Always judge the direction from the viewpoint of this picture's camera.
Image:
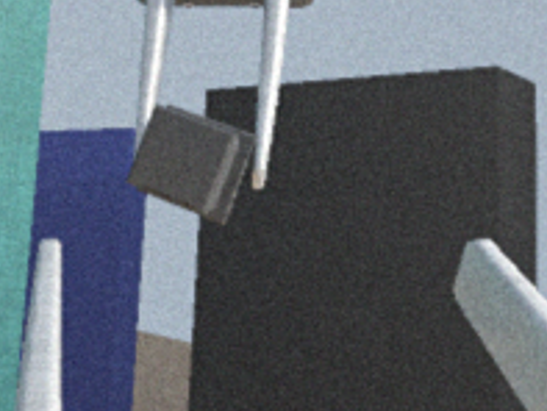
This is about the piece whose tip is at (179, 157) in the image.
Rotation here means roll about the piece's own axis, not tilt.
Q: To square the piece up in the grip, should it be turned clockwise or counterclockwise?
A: Counterclockwise
